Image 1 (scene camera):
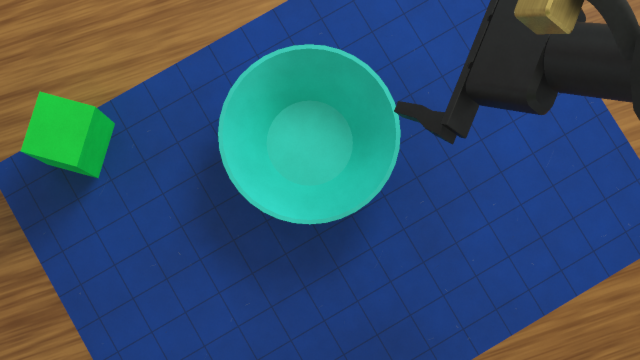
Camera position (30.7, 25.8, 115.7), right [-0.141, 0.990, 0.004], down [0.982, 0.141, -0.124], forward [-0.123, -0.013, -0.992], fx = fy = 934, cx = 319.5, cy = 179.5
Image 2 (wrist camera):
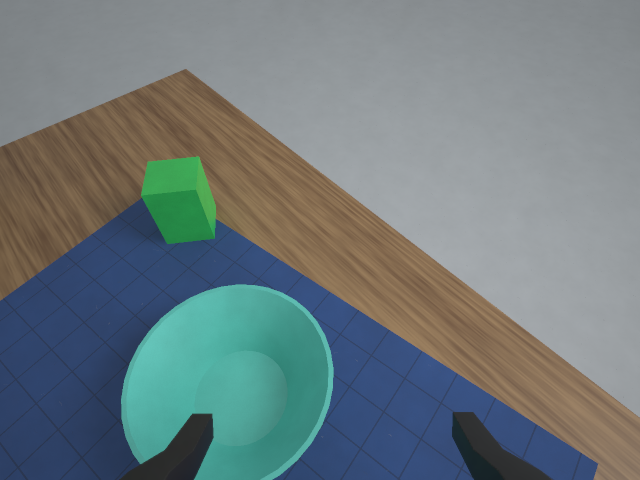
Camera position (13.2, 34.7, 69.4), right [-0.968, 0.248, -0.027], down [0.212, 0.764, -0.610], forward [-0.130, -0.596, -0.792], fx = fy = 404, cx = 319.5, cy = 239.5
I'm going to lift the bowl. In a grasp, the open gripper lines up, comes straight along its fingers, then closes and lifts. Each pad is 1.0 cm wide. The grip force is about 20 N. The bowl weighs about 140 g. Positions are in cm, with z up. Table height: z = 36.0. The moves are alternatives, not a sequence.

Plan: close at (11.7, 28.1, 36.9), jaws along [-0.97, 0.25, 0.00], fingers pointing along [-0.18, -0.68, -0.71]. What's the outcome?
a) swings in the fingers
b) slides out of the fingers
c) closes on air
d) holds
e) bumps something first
e

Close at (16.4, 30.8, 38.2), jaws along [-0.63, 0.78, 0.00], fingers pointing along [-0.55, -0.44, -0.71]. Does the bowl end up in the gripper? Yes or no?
No
